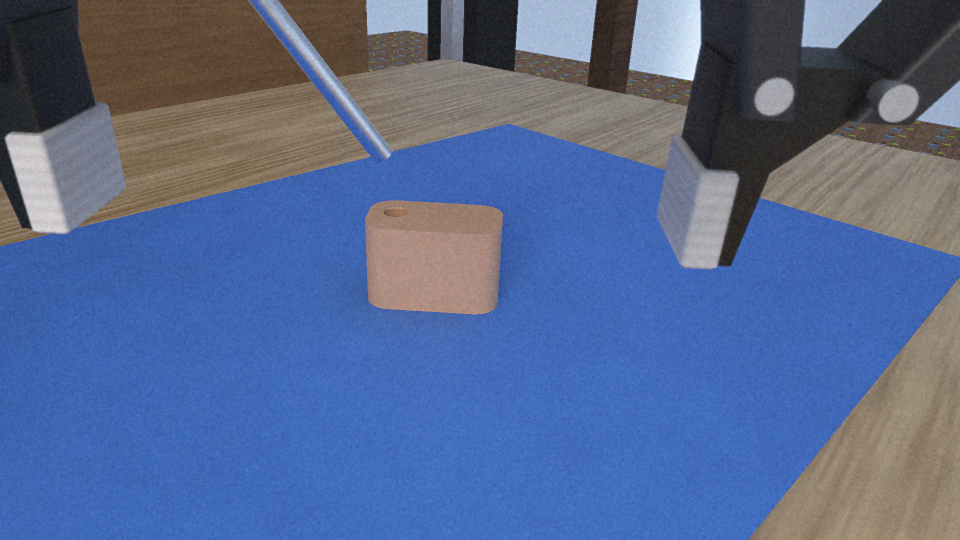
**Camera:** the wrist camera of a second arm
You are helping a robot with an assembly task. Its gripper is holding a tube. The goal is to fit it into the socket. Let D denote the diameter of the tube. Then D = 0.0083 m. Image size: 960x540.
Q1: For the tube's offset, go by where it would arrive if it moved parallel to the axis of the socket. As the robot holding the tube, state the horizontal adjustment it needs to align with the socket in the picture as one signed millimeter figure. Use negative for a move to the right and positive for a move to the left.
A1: -4.3 mm

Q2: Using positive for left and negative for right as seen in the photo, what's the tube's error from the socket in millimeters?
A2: +4.3 mm

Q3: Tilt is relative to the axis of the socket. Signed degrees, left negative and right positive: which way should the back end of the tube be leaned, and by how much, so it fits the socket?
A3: +34°

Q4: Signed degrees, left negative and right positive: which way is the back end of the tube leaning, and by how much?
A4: -34°

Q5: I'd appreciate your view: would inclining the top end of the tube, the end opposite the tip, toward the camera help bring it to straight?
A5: No

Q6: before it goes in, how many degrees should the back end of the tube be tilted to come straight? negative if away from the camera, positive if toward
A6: -10°
